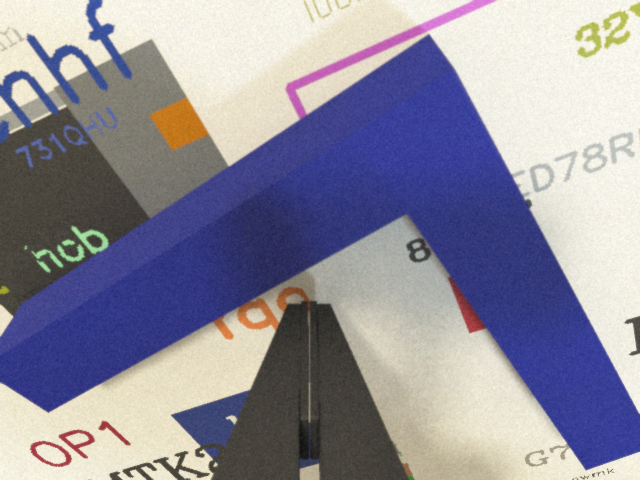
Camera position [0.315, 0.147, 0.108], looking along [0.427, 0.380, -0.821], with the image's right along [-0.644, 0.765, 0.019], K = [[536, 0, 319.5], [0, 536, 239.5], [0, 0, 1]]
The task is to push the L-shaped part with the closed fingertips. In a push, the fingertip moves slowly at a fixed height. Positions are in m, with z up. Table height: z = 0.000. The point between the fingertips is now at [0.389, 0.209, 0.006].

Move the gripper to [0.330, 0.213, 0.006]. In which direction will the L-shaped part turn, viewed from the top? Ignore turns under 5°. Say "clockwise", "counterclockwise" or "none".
none
